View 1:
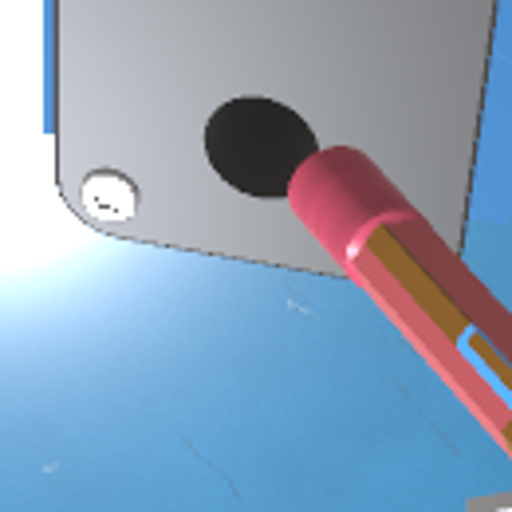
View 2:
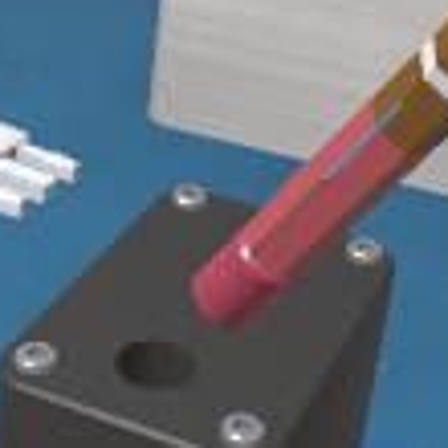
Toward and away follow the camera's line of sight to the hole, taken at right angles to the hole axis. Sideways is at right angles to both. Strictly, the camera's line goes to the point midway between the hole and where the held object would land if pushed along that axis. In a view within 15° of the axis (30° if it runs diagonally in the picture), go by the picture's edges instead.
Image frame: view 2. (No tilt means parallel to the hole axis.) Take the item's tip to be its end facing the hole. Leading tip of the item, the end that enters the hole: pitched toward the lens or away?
Away

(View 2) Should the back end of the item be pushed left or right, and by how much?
Left, 26°

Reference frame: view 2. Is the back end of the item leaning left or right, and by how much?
Right, 26°

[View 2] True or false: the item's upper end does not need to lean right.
true

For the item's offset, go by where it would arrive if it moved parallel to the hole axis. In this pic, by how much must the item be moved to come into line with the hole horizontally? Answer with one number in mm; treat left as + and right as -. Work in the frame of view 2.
+7.6 mm
